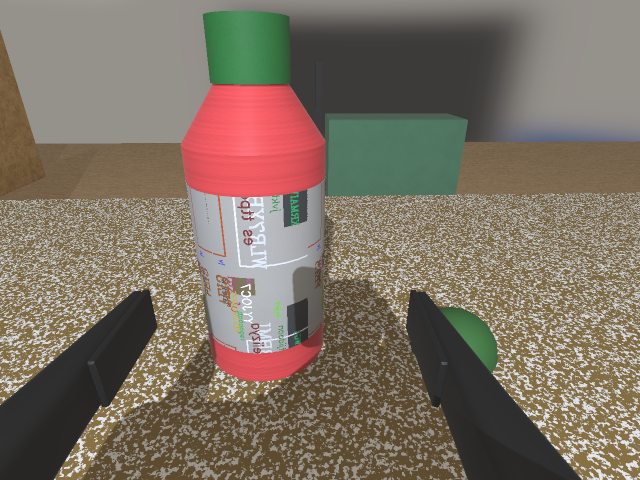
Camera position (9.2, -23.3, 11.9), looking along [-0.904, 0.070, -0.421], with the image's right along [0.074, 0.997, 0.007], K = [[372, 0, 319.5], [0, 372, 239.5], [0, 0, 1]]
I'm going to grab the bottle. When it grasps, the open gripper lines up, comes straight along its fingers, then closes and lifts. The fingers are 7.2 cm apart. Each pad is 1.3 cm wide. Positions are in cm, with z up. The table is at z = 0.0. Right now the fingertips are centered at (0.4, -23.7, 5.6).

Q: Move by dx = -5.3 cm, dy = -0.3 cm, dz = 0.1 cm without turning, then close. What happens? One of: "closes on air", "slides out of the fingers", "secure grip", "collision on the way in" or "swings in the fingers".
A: secure grip

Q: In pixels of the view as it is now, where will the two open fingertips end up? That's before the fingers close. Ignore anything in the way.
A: (189, 231) and (364, 231)

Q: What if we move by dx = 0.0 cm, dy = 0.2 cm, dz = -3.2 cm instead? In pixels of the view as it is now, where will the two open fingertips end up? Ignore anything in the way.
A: (179, 390) and (404, 390)

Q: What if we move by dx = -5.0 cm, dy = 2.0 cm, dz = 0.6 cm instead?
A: (243, 220) and (422, 221)

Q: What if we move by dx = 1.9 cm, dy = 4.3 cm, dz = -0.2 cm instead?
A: (310, 353) and (597, 353)

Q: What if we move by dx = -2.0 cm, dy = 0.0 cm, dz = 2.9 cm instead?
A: (158, 187) and (398, 189)

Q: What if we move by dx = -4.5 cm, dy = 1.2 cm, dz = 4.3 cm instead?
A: (211, 129) and (418, 130)

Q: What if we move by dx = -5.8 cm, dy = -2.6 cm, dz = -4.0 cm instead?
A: (152, 309) and (308, 309)
